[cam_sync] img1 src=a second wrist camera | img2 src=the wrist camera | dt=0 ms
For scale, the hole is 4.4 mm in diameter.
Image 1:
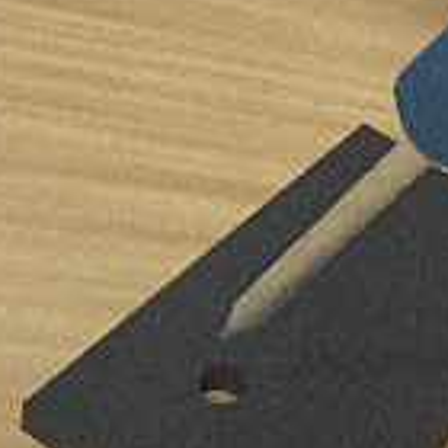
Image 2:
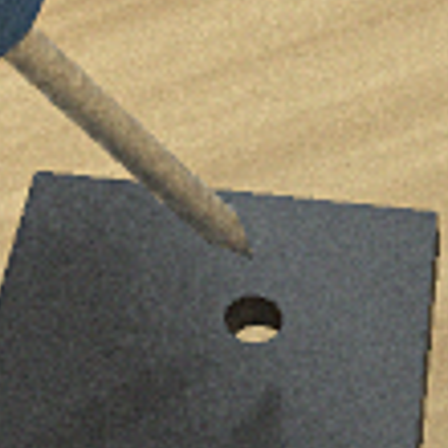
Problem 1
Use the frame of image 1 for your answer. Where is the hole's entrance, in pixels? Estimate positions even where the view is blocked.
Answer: (222, 384)
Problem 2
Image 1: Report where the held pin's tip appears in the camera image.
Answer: (223, 337)
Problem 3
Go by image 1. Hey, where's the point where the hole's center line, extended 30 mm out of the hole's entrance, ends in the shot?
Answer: (267, 170)
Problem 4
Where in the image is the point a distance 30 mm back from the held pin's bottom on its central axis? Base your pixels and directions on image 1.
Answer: (408, 158)
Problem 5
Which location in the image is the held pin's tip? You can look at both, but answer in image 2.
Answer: (251, 255)
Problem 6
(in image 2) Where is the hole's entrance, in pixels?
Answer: (253, 318)
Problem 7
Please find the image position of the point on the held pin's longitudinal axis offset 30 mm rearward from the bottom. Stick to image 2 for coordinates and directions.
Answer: (27, 50)
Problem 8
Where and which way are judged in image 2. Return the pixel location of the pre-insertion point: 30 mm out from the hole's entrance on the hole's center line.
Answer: (201, 56)
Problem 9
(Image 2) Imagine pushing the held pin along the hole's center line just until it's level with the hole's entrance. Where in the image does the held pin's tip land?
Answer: (262, 313)
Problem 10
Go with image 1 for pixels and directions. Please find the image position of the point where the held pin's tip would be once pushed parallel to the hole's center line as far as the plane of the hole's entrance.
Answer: (213, 384)
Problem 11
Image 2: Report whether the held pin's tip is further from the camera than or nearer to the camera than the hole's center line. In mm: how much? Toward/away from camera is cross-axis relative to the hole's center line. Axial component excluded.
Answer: further, 0.4 mm
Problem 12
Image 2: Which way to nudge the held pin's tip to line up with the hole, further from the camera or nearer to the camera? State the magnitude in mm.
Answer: nearer, 0.4 mm
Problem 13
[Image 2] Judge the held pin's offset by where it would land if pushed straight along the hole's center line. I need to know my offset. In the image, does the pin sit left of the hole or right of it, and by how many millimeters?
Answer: Right of it, 0.7 mm
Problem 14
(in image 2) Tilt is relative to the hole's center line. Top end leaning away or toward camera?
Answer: toward
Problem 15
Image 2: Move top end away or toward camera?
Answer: away
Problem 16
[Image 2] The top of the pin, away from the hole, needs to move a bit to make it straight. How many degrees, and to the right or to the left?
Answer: 23° to the right
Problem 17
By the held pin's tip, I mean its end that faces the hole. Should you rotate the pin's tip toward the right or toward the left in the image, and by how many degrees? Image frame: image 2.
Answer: Toward the left, 23°
